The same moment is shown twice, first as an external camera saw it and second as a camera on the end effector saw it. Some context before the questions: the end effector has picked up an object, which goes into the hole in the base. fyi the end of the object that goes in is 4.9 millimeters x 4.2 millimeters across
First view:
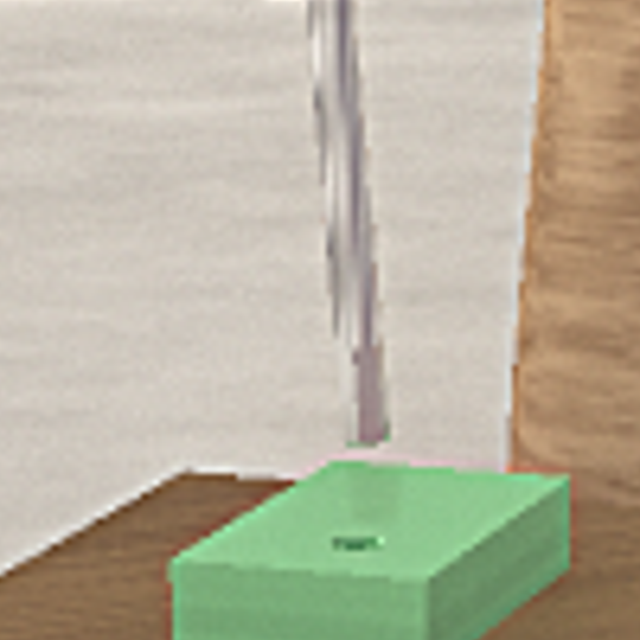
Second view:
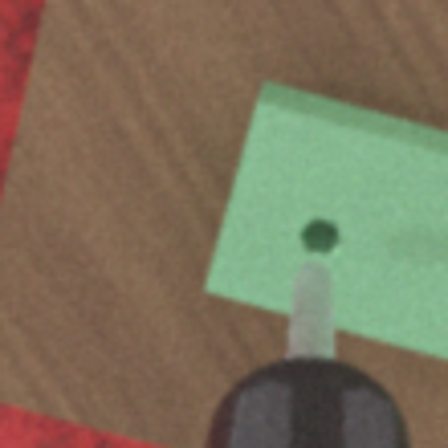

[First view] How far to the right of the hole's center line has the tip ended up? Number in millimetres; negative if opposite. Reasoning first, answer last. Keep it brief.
Tip at (367, 441), hole at (357, 542)
Gap along the axis ≈ 10.8 mm
Pushed straight in, it lands at (368, 543)
Its miss has a component of 10.5 px to the right
Scale that way ≈ 9.66 px/mm
Offset = 10.5 / 9.66 = 1.1 mm
=> 1.1
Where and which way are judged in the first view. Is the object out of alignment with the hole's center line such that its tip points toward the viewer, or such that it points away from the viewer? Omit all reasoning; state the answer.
Toward
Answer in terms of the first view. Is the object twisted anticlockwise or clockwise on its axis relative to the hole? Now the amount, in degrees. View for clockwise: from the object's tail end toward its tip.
Unclear from this view: somewhere between 4 deg clockwise and 24 deg anticlockwise. A closer look or another angle would help.
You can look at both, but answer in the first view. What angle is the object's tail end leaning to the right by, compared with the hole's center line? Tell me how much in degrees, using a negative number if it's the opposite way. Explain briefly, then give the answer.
Tip at (367, 441)
30 mm back along its center line: (342, 152)
If it were straight, that would be at (365, 153)
The difference has a component of 22.7 px to the left
At about 9.8 px/mm, that's 22.7 / 9.8 = 2.3 mm
Its tail end leans asin(2.3 / 30) = 4° that way, so its tip points to the right
=> -4
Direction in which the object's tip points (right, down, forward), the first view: [0.09, 0.99, 0.13]
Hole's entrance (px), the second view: (320, 237)
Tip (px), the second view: (312, 278)
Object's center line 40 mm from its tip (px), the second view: (309, 408)
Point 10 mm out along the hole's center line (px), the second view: (316, 267)
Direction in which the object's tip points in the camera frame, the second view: [0.01, -0.24, 0.97]
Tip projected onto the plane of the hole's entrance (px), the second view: (317, 245)
